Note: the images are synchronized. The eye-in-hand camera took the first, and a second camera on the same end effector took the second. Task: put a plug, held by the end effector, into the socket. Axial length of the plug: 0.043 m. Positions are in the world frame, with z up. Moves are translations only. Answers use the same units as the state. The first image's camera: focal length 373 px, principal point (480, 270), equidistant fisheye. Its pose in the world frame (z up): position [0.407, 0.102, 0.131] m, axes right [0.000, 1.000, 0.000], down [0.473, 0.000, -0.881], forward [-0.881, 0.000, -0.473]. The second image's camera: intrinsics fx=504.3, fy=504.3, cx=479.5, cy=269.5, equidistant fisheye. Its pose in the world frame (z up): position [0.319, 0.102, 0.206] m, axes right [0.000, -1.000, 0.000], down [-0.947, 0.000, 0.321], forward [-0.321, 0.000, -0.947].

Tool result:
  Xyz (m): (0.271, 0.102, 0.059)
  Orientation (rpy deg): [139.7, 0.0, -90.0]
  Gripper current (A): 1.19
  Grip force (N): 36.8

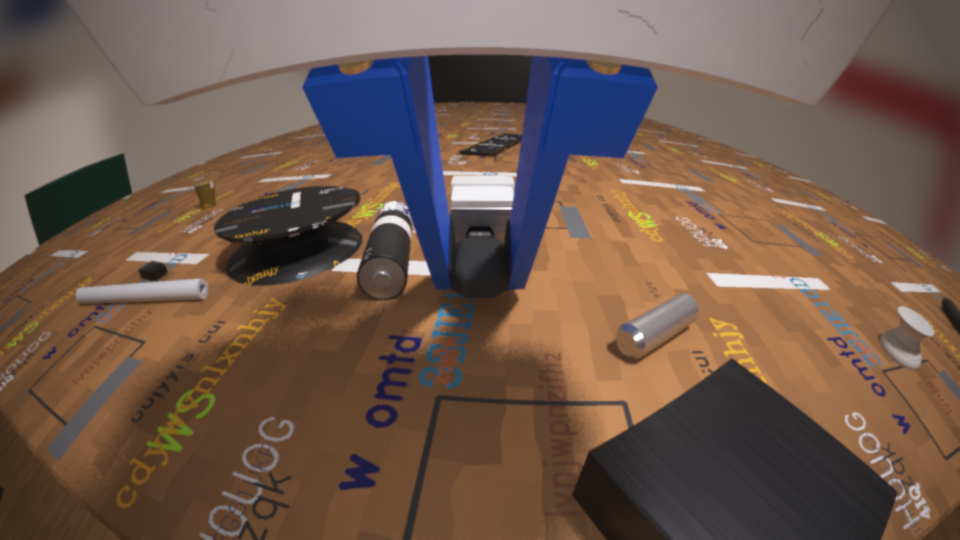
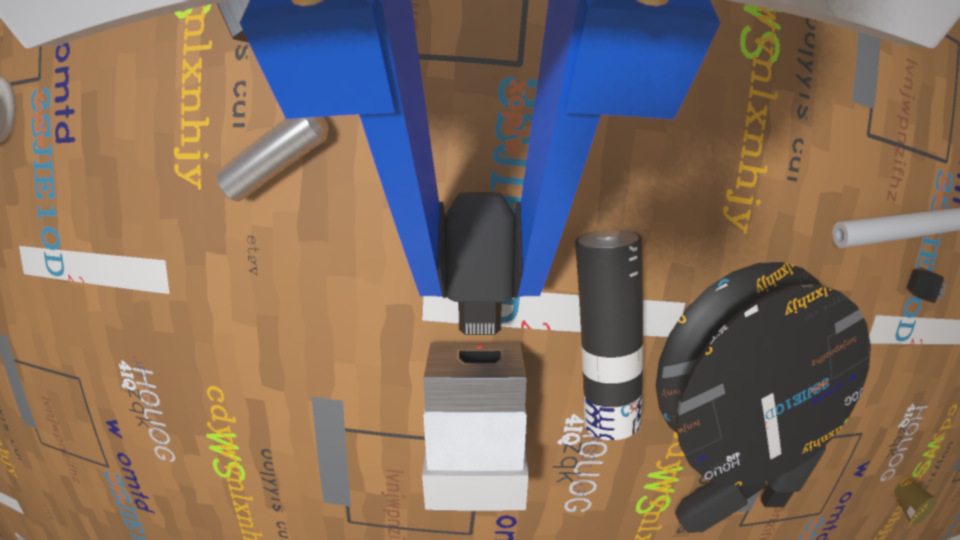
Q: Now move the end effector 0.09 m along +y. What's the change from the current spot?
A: (0.000, 0.090, 0.000)
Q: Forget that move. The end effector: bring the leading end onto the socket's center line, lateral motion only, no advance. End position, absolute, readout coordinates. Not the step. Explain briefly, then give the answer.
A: Now at (0.271, 0.102, 0.059)
Move by (0.000, 0.000, -0.002)
x: 0.271 + 0.000 = 0.271
y: 0.102 + 0.000 = 0.102
z: 0.059 - 0.002 = 0.057
So: (0.271, 0.102, 0.057)
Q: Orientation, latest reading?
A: [139.7, 0.0, -90.0]
